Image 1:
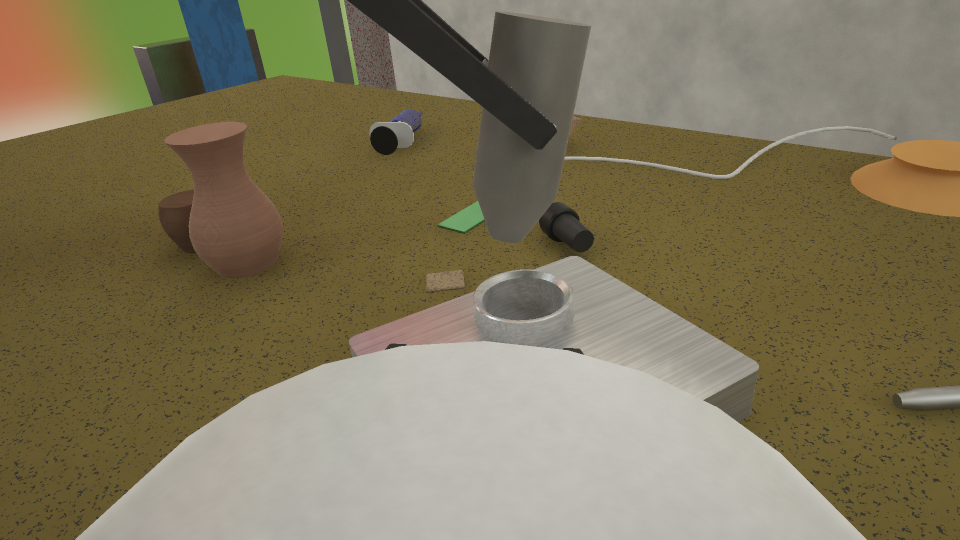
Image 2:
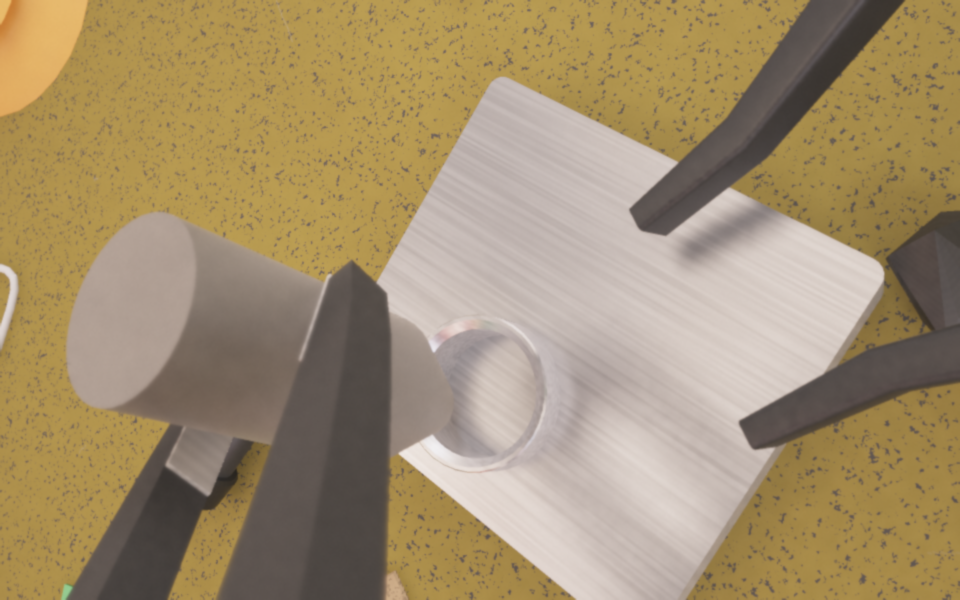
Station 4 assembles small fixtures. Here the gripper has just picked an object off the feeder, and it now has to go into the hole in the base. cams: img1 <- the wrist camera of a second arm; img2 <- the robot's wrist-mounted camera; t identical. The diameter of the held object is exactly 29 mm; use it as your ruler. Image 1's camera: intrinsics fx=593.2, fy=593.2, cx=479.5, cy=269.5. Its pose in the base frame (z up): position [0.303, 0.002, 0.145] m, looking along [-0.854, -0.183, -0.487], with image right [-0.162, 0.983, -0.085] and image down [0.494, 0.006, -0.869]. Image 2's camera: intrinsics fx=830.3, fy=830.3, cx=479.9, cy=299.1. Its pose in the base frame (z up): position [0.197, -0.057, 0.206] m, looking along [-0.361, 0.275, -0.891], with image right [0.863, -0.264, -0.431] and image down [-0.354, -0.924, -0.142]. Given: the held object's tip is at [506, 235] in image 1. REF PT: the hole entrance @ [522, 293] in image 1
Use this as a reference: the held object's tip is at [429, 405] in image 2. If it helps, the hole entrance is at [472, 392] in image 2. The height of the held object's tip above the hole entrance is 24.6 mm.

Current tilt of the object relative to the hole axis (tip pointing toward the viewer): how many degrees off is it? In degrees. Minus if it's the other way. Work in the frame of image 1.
4
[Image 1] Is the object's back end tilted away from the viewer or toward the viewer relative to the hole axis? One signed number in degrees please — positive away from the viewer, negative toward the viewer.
4
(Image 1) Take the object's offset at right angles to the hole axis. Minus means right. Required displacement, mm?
-4.5 mm
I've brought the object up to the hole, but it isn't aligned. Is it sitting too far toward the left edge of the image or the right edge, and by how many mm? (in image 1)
The left edge, 4.5 mm
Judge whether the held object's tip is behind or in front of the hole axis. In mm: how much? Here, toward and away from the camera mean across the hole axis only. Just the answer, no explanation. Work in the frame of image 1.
In front, 0.4 mm
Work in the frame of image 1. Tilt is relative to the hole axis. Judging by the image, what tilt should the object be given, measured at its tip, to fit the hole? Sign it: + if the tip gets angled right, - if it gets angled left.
13°
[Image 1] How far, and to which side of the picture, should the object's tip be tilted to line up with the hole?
13° to the right
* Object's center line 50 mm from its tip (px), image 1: [531, 90]
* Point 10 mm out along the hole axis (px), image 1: [521, 270]
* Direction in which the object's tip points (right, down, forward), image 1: [-0.14, 0.89, 0.43]
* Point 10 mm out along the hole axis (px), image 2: [452, 390]
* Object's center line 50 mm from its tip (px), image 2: [243, 345]
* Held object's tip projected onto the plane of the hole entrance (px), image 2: [480, 408]
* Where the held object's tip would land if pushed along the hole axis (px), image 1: [510, 295]
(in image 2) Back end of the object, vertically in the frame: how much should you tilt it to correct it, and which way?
9°, down
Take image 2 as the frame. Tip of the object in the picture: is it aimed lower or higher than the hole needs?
lower
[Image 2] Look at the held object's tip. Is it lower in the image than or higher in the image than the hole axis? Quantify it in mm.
Lower, 3.7 mm
